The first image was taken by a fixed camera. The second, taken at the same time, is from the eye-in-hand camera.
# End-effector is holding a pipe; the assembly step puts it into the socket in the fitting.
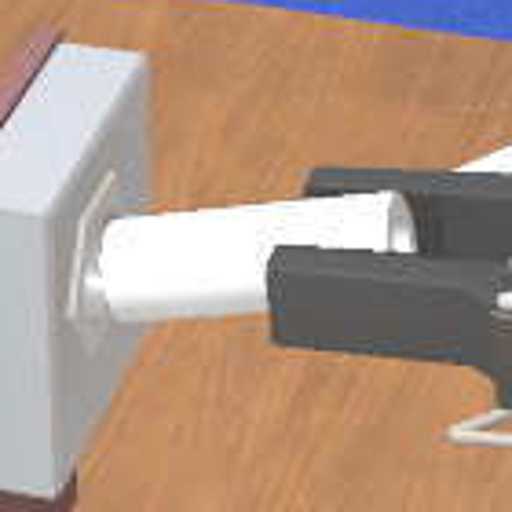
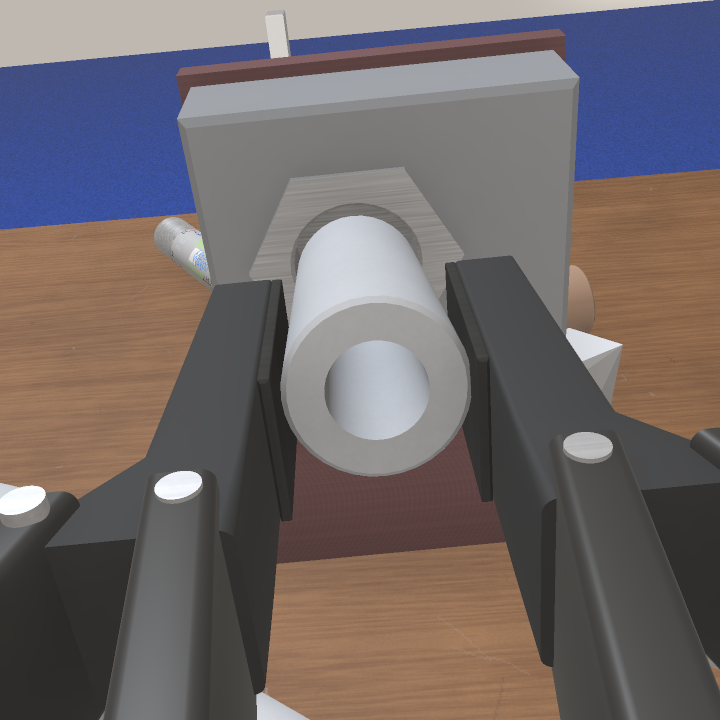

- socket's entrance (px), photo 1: [102, 267]
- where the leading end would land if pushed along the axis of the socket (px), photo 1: [102, 268]
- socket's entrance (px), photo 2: [356, 264]
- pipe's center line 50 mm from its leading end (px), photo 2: [369, 344]
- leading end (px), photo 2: [357, 276]
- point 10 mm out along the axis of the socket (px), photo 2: [358, 286]
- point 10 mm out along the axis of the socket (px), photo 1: [141, 273]
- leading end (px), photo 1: [121, 271]
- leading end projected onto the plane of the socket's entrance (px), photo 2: [357, 265]
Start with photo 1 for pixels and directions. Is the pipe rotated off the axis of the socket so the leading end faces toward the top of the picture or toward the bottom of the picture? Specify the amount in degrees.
down, 13 degrees
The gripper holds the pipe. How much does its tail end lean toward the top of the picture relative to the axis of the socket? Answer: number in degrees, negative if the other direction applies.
13
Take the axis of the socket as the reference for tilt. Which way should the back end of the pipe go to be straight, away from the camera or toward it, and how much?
Away from the camera, 8 degrees.
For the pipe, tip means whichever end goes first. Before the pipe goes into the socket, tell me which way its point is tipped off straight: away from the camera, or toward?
Away
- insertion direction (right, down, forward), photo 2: [-0.04, -0.55, 0.83]
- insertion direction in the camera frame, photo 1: [-0.93, -0.15, 0.33]
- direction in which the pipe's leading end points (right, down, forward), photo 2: [-0.04, -0.31, 0.95]
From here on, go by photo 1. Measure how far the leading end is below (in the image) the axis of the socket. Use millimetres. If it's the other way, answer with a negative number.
0.2
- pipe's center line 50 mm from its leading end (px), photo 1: [316, 253]
